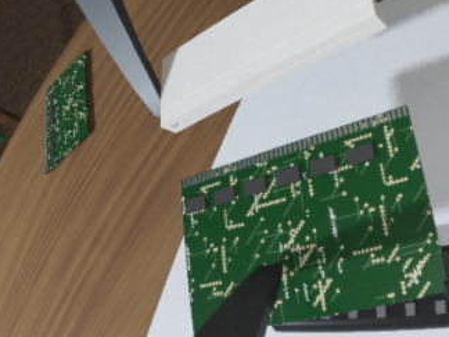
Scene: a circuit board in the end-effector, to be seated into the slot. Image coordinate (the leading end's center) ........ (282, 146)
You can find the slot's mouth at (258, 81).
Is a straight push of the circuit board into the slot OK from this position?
Not yet. Roll the circuit board 8° anticlockwise, as seen from its back end. Shift the circuit board 6 mm to the left and 9 mm nearer to the camera. Then slide it straight in.
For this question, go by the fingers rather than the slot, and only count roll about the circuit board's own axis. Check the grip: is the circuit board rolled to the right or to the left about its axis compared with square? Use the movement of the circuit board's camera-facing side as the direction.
left
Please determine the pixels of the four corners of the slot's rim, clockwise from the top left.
(173, 125), (367, 25), (371, 29), (177, 126)
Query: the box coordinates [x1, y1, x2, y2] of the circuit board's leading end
[185, 106, 400, 179]
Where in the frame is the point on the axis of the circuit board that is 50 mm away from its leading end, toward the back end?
(300, 280)
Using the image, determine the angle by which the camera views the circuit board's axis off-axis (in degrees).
66°
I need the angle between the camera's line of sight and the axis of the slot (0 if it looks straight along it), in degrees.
58°
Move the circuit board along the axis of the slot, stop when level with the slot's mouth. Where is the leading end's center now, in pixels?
(276, 91)
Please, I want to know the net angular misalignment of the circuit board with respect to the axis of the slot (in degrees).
0°
